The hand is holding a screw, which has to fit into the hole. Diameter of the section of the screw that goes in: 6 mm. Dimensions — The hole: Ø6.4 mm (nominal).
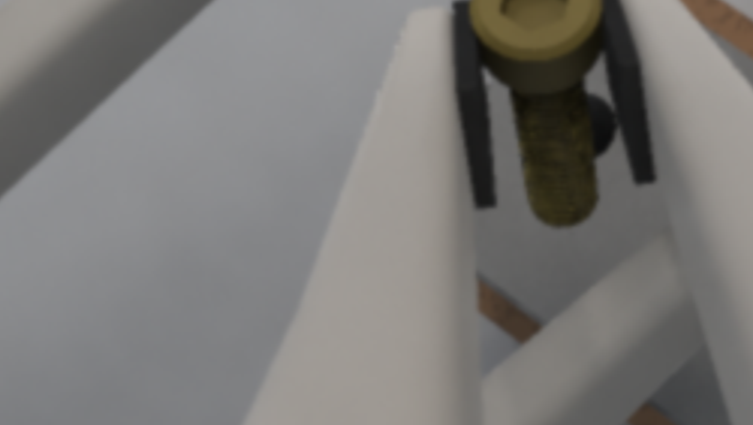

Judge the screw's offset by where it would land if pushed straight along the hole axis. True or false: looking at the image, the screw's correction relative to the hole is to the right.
False

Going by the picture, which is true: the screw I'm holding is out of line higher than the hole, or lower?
lower

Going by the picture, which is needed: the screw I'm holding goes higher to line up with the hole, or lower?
higher

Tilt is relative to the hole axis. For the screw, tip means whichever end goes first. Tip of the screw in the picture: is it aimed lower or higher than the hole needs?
lower

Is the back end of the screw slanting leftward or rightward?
It slants rightward.

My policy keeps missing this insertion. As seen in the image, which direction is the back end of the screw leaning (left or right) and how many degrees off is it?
Right, 11 degrees
